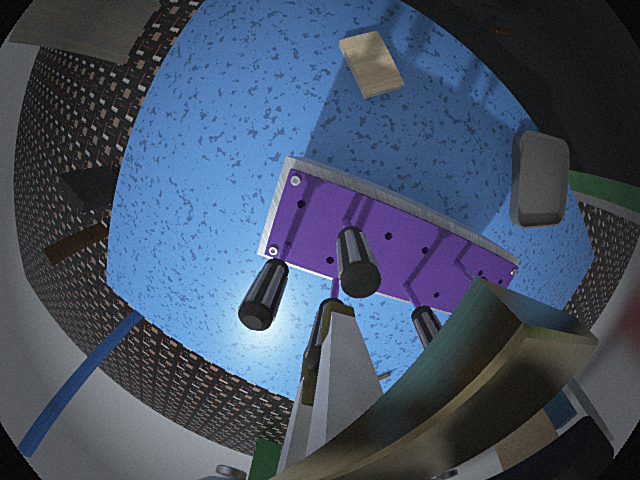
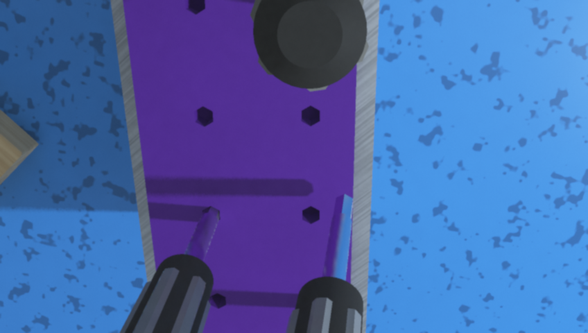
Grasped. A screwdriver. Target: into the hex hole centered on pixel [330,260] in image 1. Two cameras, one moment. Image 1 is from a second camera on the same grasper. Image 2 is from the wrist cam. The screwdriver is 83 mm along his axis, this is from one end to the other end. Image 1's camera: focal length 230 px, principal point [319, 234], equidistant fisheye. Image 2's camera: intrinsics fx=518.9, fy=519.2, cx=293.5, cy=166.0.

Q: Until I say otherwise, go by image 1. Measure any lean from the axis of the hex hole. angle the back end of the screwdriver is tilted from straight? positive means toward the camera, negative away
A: +9°
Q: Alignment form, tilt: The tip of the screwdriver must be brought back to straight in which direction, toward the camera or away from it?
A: The tip must be brought back 9° toward the camera.
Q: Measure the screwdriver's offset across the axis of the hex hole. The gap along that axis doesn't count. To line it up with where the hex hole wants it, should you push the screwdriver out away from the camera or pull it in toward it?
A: Pull in
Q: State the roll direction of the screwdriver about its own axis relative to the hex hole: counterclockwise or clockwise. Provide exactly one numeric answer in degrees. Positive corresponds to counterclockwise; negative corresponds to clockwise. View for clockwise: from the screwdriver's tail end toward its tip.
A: 0
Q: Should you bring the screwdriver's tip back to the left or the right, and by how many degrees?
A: The left, 3°
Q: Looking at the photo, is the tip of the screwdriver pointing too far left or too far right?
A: It's pointing too far right.
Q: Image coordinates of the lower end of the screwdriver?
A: [336, 280]
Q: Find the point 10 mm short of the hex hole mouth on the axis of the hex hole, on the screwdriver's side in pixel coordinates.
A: [330, 267]
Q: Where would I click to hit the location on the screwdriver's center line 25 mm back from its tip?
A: [334, 296]
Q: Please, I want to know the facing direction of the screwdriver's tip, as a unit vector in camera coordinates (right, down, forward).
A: [0.11, -0.17, 0.98]
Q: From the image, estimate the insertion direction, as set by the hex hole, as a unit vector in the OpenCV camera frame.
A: [0.05, -0.33, 0.94]
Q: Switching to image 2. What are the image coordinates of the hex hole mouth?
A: [310, 215]
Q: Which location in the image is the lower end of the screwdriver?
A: [344, 201]
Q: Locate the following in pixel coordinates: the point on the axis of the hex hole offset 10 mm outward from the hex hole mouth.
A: [310, 231]
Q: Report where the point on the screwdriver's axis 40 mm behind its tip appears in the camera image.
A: [330, 302]
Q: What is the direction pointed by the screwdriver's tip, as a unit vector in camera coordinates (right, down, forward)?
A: [0.16, -0.45, 0.88]
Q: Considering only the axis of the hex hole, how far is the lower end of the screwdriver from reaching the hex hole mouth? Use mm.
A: 7.4 mm
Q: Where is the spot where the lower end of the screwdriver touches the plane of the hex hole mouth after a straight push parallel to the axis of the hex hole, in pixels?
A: [342, 190]
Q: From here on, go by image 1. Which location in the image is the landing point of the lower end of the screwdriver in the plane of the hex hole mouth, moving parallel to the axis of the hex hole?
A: [335, 275]
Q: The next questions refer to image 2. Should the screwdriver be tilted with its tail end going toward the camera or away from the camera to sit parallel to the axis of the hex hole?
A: Toward
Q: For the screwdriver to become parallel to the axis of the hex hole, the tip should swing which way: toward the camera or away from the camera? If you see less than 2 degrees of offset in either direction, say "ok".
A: Away
